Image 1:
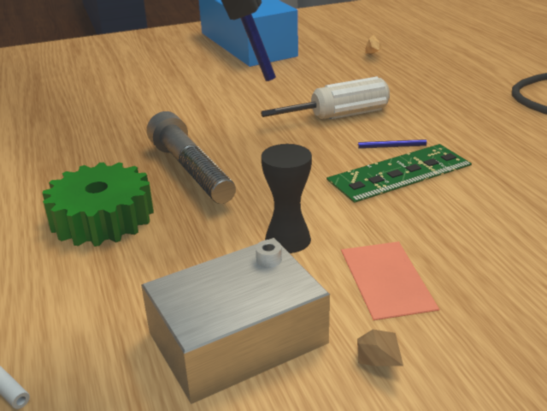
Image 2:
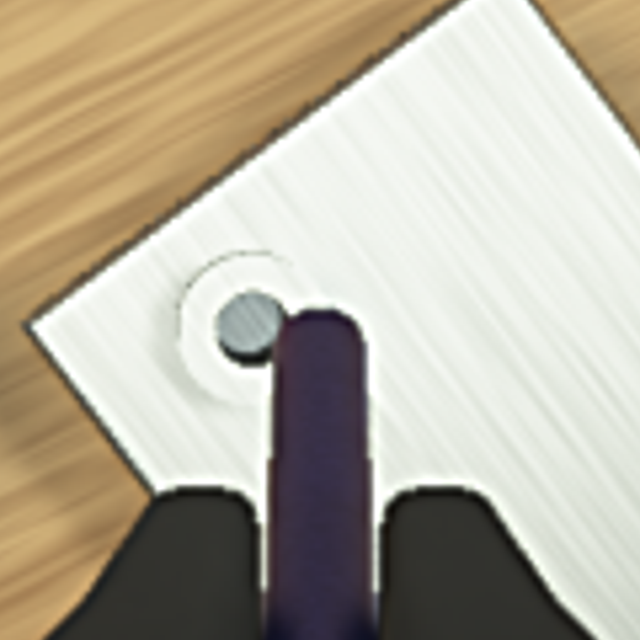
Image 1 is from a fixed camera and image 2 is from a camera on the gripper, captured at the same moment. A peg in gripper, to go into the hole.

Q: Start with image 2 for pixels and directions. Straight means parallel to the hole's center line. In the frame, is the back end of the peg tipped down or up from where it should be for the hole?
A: down
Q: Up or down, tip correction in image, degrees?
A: Down 20°
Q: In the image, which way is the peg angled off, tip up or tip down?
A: Tip up
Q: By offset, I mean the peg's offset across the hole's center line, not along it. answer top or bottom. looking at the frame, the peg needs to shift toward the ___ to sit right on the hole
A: bottom
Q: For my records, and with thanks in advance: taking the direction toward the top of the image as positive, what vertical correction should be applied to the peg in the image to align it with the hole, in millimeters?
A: -3 mm
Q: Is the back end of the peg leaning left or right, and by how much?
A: Left, 3°
